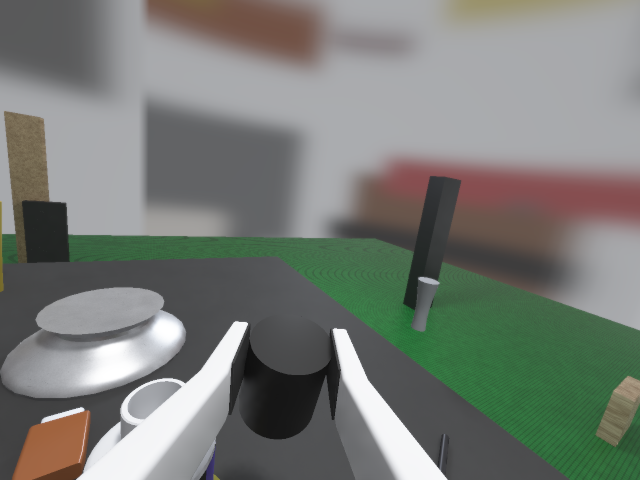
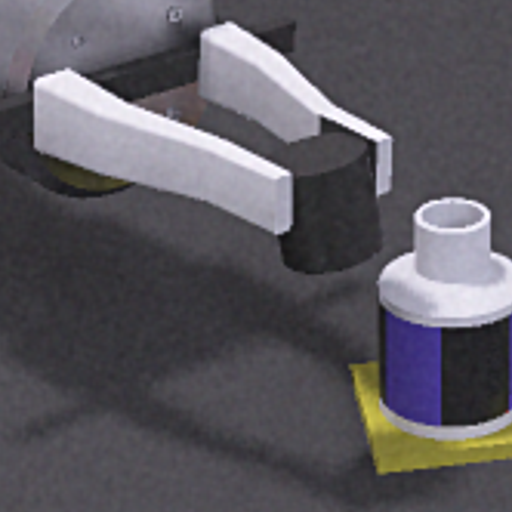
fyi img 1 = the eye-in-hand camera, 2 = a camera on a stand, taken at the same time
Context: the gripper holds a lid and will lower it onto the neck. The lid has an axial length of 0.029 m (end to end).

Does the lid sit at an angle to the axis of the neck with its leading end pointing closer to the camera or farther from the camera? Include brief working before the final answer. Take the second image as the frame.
Leading end at [334, 250]
20 mm back along its center line: [320, 183]
If it were straight, that would be at [333, 183]
The difference has a component of 1.3 px farther from the camera
At about 1.59 px/mm, that's 1.3 / 1.59 = 0.8 mm
Its back end leans asin(0.8 / 20) = 2° that way, so its leading end points closer to the camera
Answer: closer
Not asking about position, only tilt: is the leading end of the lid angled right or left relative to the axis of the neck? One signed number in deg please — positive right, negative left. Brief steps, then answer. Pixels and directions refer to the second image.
Leading end at [334, 250]
20 mm back along its center line: [320, 183]
If it were straight, that would be at [333, 183]
The difference has a component of 12.7 px left
At about 3.7 px/mm, that's 12.7 / 3.7 = 3.4 mm
Its back end leans asin(3.4 / 20) = 10° that way, so its leading end points right
Answer: 10
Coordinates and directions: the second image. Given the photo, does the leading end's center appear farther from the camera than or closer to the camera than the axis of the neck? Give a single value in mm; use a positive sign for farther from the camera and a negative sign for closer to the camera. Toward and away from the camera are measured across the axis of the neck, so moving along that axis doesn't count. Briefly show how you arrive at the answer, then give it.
The second image: leading end at [334, 250], neck at [452, 214]
The first image: leading end at [277, 400], neck at [157, 398]
Let g be the gap along the axis, d the offset away from the second image's camera, and s the offset to the right in the second image
s ≈ -33.2 mm
In the second image it looks -9.6 mm out along the axis: 0.9 g + 0.44 d + 0.01 s = -9.6
In the first image it looks 38.9 mm across the axis (right is positive): -0.94 d - 0.35 s = 38.9
Solving: g = 3.9 mm, d = -29.0 mm
Answer: -29.0
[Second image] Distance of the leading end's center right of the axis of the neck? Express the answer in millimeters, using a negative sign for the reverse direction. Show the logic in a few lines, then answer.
Leading end at [334, 250], neck at [452, 214]
Gap along the axis ≈ 4.1 mm
Pushed straight on, it lands at [334, 264]
Its miss has a component of 118.2 px left
Scale that way ≈ 3.56 px/mm
Offset = 118.2 / 3.56 = 33.2 mm
Answer: -33.2
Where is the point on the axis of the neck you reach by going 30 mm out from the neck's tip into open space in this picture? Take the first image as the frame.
[158, 325]
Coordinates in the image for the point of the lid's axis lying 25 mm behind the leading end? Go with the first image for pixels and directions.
[290, 348]
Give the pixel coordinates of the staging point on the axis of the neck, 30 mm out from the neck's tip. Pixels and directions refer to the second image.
[453, 119]
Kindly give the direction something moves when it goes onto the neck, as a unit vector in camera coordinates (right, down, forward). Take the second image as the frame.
[-0.02, 0.96, 0.29]
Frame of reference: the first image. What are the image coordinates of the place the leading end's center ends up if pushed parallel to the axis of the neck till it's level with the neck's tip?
[276, 409]
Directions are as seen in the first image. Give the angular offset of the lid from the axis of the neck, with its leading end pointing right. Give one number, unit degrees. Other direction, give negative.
-3
